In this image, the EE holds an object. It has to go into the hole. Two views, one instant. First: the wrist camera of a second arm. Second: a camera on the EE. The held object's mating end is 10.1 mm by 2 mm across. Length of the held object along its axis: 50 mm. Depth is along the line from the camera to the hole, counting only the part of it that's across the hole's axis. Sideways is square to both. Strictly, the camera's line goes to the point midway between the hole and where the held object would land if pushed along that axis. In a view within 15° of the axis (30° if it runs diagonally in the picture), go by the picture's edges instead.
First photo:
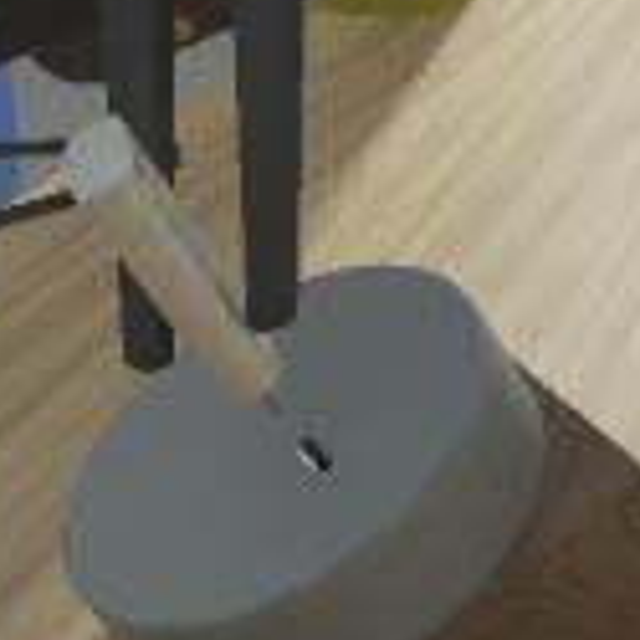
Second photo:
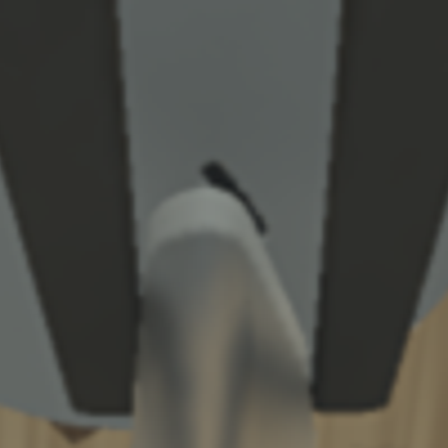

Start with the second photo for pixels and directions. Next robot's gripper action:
Roll the object 11.6° counterclockwise, as seen from its back end. Move the object 1 mm right and 1 mm away from the camera. Then guide it straight in.

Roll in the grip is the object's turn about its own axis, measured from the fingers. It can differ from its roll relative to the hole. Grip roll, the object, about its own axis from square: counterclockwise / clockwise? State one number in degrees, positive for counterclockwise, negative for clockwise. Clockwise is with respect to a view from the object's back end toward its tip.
21.6
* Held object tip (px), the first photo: [276, 402]
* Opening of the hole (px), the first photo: [314, 453]
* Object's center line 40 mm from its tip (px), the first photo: [136, 209]
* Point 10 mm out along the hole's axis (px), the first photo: [283, 410]
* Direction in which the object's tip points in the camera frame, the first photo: [0.45, 0.69, 0.57]
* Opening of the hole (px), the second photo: [234, 202]
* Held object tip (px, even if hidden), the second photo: [227, 242]
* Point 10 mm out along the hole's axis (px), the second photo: [236, 249]
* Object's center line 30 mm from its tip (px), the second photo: [231, 427]
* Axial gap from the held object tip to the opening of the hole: 11 mm
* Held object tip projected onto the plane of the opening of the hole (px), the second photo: [226, 192]
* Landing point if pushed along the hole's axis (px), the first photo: [310, 449]

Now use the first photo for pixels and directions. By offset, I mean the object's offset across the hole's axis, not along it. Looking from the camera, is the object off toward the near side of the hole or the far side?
Far side

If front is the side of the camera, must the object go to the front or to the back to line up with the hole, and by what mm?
To the front, 2 mm.
